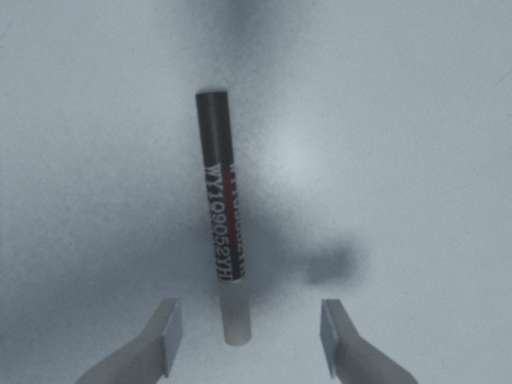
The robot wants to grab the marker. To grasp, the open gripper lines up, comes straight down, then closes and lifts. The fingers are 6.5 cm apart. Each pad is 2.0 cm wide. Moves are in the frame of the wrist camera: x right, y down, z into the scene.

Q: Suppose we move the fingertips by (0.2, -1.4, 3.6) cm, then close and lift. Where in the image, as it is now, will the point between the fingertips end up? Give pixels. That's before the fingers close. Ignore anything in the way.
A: (254, 269)

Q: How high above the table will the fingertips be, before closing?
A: 0.2 cm

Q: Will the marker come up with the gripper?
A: Yes
